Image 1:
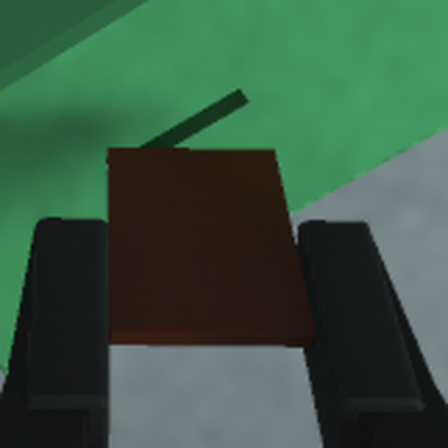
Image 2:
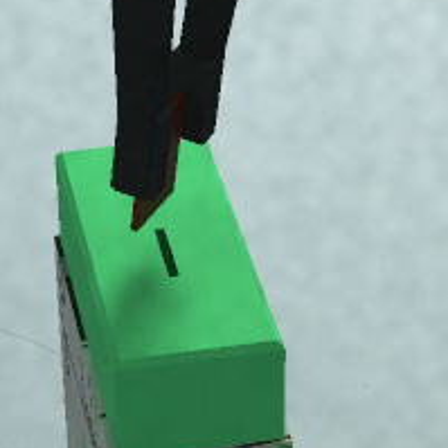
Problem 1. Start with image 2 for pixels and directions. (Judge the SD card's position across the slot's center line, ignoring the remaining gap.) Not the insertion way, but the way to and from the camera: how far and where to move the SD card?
3.2 mm closer to the camera
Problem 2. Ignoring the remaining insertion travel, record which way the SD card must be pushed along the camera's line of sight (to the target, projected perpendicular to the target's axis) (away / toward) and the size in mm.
Toward, 3.2 mm
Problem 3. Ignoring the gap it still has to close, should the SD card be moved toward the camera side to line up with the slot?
Yes
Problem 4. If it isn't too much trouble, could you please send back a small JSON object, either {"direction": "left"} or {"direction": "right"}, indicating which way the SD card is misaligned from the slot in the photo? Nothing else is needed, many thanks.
{"direction": "left"}
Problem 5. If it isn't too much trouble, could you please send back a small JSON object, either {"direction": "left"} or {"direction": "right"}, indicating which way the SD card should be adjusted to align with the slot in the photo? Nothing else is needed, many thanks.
{"direction": "right"}
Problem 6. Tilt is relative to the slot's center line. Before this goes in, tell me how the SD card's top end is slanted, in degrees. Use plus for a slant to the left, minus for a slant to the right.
-7°
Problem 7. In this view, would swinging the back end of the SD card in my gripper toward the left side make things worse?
No
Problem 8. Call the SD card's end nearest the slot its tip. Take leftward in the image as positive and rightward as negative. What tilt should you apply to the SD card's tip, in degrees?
-7°
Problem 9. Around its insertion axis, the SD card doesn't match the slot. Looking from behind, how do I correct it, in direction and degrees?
Counter-clockwise by 35°
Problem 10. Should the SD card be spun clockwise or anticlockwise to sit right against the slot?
anticlockwise
